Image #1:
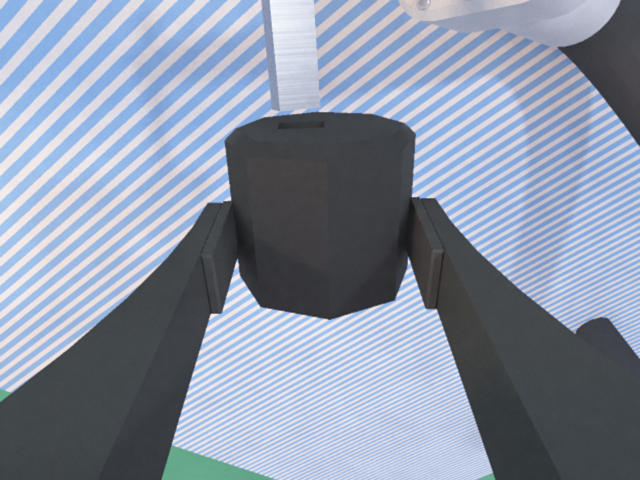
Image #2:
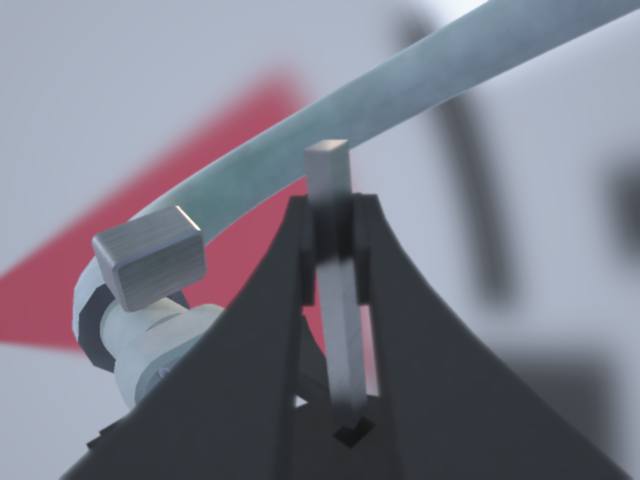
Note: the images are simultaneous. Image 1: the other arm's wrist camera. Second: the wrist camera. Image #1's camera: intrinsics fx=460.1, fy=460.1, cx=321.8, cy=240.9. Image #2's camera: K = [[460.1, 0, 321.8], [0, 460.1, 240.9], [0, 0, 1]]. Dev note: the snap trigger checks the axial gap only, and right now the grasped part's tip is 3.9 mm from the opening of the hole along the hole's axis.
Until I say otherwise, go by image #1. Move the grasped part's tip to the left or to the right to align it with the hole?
right
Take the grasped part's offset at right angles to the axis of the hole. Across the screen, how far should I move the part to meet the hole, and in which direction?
1 mm to the right
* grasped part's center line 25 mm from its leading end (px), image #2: (343, 338)
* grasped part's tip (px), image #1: (295, 108)
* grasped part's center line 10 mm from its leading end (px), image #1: (291, 59)
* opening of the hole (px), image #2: (354, 430)
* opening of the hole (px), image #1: (301, 125)
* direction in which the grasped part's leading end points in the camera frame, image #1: [0.06, 0.93, 0.35]
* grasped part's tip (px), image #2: (350, 414)
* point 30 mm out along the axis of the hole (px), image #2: (336, 338)
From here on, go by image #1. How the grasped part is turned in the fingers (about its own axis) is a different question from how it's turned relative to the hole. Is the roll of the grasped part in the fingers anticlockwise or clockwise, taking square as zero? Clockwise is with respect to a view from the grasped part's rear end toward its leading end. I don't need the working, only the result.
clockwise
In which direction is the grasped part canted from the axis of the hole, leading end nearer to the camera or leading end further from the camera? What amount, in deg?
4.2° nearer
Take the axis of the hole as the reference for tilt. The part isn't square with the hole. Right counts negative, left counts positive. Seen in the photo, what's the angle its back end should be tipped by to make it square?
-2.1°
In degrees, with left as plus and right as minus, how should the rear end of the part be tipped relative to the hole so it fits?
-2.1°
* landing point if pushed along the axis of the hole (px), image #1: (296, 126)
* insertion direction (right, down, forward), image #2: [0.17, 0.91, 0.37]
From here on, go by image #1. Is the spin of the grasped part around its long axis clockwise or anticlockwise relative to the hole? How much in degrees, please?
19.4° anticlockwise
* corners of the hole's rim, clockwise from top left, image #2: (331, 435), (357, 413), (377, 424), (350, 449)
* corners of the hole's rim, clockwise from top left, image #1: (279, 122), (323, 121), (325, 127), (278, 129)
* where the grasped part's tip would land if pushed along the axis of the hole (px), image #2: (352, 425)
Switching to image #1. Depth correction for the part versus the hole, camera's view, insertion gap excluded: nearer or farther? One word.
farther
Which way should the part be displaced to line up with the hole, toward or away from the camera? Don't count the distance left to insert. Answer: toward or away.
away
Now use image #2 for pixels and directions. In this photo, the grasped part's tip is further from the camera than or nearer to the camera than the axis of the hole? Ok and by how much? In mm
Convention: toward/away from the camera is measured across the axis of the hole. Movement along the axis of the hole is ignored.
2 mm further
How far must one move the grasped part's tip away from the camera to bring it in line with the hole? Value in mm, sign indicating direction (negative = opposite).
-2
